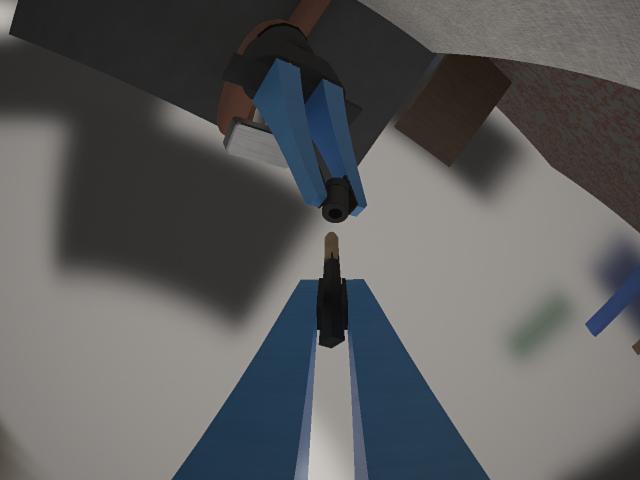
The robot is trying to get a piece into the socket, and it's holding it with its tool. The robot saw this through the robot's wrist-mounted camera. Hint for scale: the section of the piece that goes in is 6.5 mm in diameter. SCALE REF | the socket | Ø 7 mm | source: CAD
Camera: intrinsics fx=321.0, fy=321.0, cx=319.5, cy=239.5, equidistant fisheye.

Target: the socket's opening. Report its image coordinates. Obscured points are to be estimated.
(335, 213)

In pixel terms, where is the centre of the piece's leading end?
(331, 234)

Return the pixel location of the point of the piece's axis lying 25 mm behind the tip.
(331, 276)

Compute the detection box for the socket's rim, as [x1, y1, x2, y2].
[328, 208, 342, 218]

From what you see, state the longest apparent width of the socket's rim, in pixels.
14

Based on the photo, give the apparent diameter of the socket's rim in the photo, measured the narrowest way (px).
10

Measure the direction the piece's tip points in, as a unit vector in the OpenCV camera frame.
[0.02, -0.72, 0.69]

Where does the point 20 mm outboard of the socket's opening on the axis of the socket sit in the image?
(333, 242)

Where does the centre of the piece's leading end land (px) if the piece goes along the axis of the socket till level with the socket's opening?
(332, 214)

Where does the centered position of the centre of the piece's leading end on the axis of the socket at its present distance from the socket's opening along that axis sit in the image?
(334, 233)

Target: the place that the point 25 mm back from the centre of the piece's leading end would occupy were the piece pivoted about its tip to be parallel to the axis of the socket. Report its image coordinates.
(328, 276)

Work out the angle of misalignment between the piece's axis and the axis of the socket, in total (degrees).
3
